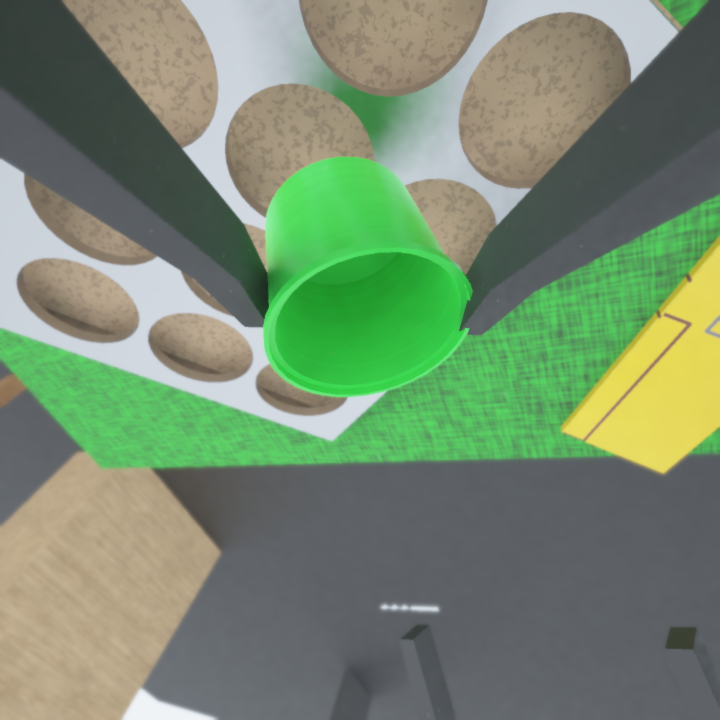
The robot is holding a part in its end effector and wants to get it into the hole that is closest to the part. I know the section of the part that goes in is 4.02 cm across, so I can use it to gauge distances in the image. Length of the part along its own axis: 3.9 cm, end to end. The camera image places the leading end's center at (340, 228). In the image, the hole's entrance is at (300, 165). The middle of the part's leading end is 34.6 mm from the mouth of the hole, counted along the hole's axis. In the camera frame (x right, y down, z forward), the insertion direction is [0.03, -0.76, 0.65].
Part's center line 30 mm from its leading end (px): (363, 306)

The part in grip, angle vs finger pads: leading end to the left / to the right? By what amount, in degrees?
Left, 13 degrees

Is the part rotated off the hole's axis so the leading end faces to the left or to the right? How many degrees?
Left, 14 degrees
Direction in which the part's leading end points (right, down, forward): [-0.21, -0.78, 0.59]
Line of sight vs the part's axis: 37 degrees
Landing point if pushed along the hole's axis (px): (346, 166)
